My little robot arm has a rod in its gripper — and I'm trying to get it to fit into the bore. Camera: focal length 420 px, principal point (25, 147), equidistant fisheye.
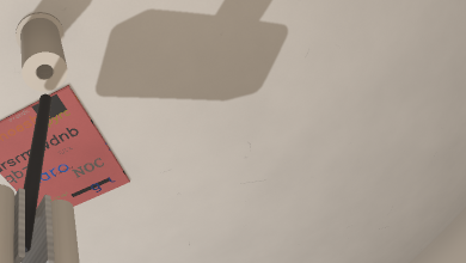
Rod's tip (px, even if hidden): (45, 98)
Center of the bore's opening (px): (44, 72)
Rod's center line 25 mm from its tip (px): (39, 141)
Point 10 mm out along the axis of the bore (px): (46, 86)
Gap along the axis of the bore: 4.5 mm
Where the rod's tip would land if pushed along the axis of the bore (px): (45, 91)
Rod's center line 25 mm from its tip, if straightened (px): (51, 141)

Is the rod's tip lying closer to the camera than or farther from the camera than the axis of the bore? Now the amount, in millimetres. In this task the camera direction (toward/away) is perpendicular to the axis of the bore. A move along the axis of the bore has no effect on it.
8.4 mm farther

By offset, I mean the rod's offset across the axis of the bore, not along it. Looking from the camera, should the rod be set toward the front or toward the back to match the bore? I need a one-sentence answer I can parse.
It should be set toward the front.
